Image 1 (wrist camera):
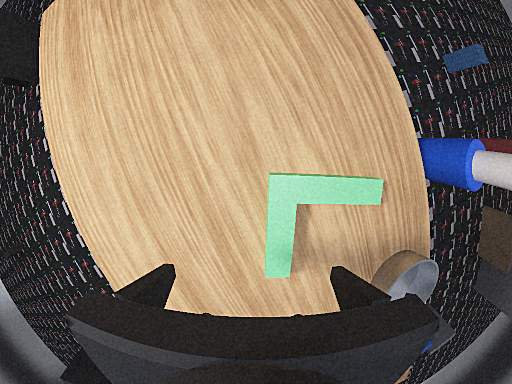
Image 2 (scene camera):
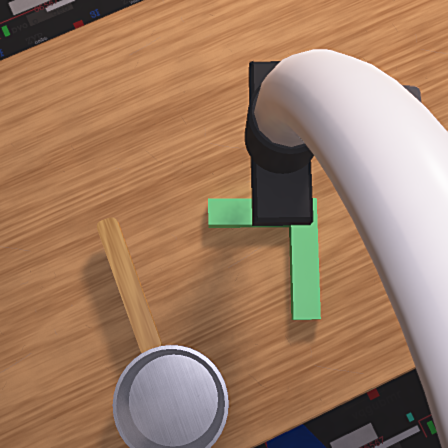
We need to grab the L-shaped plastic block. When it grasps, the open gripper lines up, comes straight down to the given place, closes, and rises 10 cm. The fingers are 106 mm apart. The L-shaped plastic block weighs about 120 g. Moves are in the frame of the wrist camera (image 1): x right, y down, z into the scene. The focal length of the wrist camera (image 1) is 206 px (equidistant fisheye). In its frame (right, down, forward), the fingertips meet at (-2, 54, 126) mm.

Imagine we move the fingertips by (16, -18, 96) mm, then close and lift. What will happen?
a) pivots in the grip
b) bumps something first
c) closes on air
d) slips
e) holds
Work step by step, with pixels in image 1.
Open fingertips: (220, 223) and (315, 224)
Their height above the table: 9 mm
Way in: clear.
The fingers overlap it by 12 mm from their tips.
Width at the pads: 28 mm
Once gripped, the pads press on it head-on.
Weight: about 120 g
Center of mass: (308, 209), 35 mm horizontally from the middle of where it's gripped
The pads can hold that.
Answer: e

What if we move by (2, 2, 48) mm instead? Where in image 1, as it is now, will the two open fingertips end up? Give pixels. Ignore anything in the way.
(197, 253) and (315, 254)

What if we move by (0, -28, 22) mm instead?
(183, 224) and (323, 227)
